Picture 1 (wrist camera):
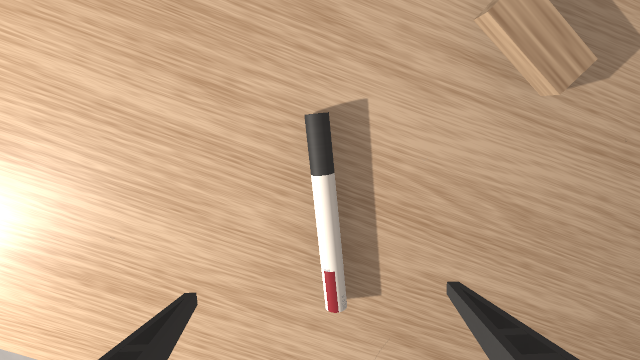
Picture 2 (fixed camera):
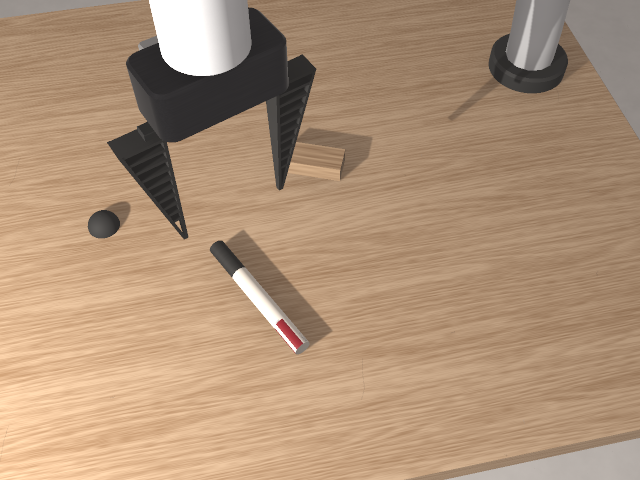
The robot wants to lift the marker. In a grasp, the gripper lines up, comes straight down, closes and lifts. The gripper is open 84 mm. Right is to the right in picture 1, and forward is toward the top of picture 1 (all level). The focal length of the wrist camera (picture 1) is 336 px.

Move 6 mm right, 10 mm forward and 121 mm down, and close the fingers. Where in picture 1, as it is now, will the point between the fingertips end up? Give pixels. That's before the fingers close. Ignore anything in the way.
(326, 186)

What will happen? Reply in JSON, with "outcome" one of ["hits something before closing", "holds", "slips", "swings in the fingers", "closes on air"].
{"outcome": "holds"}
